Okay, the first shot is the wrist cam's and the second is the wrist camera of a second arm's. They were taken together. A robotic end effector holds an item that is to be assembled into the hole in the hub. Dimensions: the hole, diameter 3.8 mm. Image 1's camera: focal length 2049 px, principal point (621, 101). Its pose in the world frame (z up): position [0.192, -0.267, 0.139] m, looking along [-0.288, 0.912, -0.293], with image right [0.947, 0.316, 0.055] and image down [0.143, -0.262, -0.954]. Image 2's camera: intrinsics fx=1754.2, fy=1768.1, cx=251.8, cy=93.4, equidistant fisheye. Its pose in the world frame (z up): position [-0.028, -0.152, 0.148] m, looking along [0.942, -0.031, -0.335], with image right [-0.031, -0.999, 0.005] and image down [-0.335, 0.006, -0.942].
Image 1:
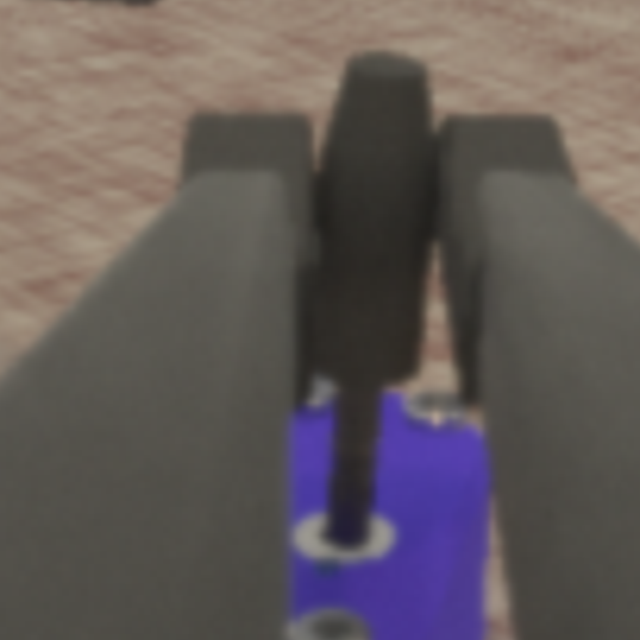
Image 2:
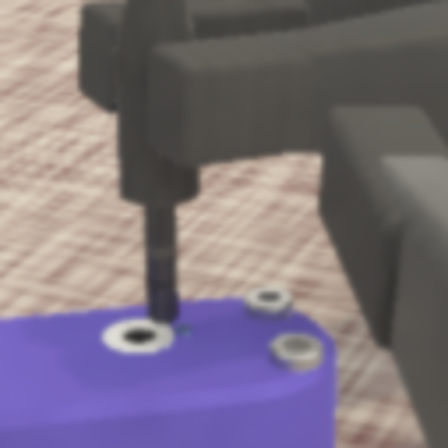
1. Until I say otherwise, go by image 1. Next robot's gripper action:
Swing the item's rear end 3° left, pivoting on its tip. Move the item 2.9 mm to the far side. Then slide it straight in.
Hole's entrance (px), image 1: (343, 536)
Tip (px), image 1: (346, 543)
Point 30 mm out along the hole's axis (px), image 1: (350, 140)
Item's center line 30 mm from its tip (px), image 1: (380, 142)
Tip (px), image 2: (162, 321)
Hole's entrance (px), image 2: (138, 336)
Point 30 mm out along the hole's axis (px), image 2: (132, 59)
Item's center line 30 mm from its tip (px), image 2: (155, 39)
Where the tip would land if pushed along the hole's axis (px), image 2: (163, 329)
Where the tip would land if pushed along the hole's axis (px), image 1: (346, 556)
